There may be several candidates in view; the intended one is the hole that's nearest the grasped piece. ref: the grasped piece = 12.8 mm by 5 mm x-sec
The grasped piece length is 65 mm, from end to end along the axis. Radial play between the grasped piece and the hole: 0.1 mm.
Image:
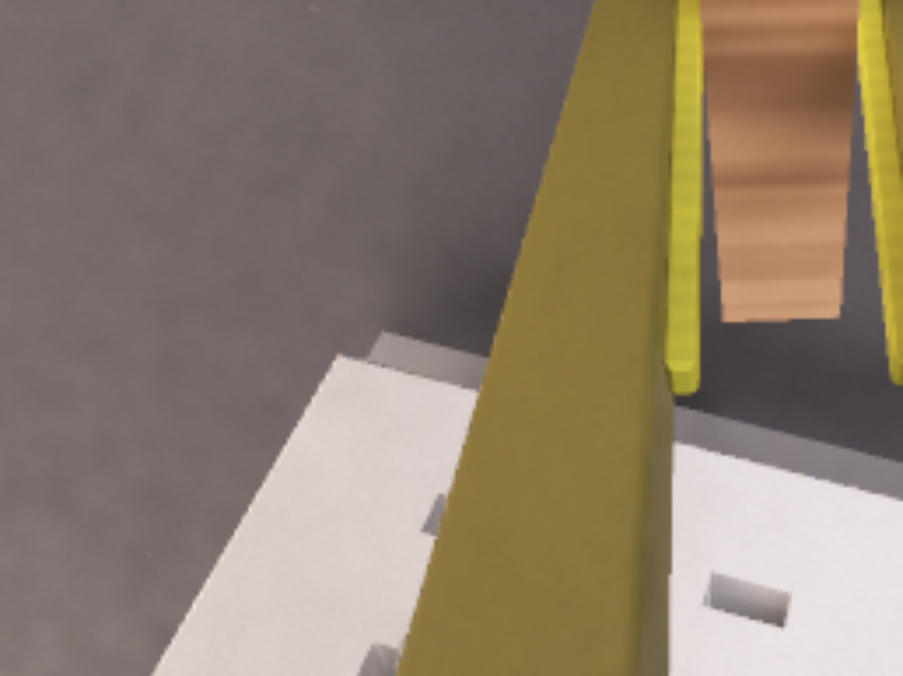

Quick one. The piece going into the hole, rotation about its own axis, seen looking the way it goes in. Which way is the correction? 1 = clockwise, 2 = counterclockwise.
1

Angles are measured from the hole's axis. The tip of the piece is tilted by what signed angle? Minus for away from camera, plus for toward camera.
-5°

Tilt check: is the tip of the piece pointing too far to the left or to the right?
right

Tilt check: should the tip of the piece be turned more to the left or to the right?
left

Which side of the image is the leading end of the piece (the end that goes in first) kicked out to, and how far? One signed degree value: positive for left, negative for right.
-2°

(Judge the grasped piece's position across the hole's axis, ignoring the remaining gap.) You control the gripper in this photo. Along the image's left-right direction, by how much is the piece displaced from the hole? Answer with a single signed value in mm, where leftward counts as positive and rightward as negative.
-2 mm

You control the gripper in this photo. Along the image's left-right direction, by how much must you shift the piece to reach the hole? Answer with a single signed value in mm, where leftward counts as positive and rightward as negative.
+2 mm
